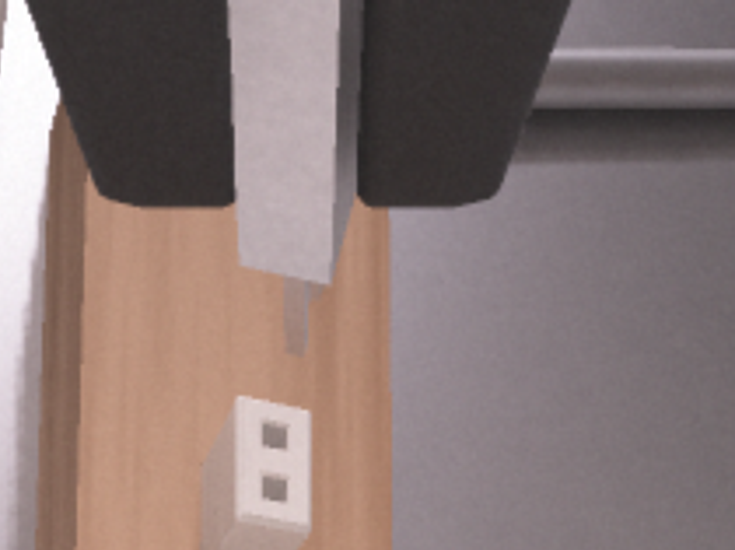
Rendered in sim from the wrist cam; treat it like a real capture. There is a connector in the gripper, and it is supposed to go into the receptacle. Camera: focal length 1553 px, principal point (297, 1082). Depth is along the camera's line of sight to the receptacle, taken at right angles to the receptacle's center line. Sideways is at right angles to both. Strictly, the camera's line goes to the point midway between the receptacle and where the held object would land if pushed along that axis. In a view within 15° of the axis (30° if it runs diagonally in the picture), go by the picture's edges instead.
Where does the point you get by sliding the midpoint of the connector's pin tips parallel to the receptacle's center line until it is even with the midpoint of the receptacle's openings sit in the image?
(235, 444)
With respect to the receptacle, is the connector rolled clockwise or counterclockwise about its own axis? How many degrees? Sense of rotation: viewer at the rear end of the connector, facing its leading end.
clockwise, 13.9°
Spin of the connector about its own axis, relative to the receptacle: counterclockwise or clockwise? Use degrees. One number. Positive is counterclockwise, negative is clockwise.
-13.9
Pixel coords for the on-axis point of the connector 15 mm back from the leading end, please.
(305, 90)
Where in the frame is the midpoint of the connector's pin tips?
(304, 318)
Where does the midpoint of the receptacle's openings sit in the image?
(276, 461)
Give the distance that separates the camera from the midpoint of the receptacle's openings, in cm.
10.3 cm
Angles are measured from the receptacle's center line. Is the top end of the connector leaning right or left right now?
Left
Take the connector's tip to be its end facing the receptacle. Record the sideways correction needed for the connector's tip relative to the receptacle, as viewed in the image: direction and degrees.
Left, 17.8°
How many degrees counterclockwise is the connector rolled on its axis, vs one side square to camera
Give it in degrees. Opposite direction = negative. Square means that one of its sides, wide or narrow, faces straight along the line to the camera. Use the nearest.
-13.5
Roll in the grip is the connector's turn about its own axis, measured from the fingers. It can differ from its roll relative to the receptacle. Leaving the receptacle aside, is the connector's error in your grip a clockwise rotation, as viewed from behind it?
Yes
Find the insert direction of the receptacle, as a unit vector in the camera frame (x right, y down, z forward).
[-0.34, 0.17, 0.93]
